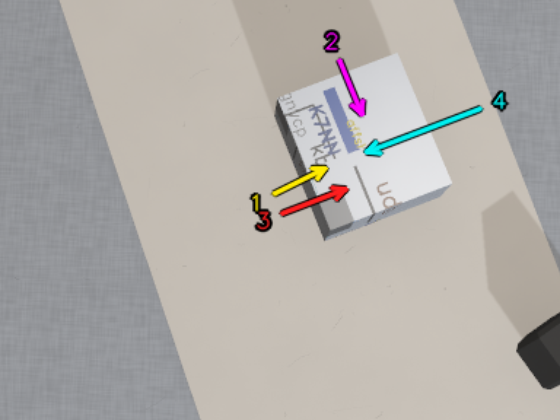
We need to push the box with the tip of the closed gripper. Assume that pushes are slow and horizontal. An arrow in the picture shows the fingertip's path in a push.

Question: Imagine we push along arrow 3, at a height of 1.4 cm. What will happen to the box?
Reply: It slides, and turns counterclockwise by about 15° (seen from above).
